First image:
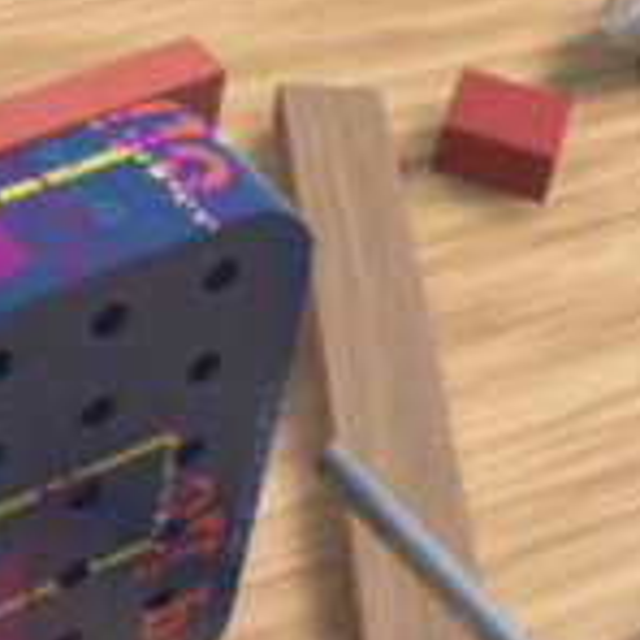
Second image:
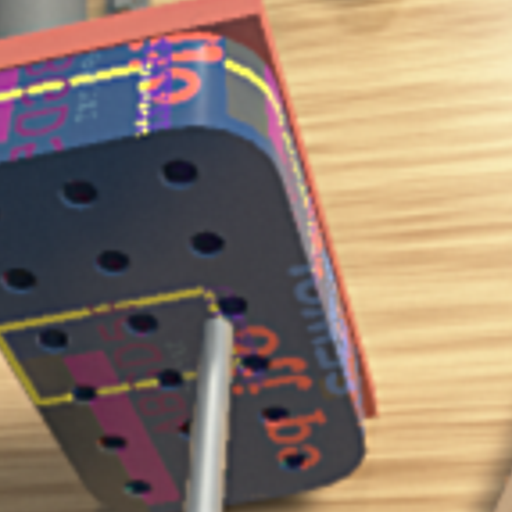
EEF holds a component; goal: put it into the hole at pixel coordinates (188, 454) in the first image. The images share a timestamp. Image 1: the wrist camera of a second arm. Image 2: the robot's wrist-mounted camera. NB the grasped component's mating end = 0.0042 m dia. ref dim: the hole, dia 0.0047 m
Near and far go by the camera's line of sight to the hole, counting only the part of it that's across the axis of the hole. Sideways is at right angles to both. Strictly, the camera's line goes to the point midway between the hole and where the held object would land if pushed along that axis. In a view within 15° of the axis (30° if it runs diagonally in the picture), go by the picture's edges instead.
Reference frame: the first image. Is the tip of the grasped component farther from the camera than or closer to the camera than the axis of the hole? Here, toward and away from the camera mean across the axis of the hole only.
closer

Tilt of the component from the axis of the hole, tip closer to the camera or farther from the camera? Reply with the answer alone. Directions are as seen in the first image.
farther

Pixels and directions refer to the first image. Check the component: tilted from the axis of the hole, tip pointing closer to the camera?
no
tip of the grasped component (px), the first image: [327, 457]
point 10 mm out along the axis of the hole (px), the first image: [237, 512]
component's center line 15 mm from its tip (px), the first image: [412, 545]
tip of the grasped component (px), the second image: [217, 330]
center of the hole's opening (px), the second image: [232, 307]
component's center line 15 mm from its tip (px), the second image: [210, 417]
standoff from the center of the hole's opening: 19.1 mm
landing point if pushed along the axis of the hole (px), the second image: [216, 226]
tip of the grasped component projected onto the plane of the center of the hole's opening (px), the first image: [224, 343]
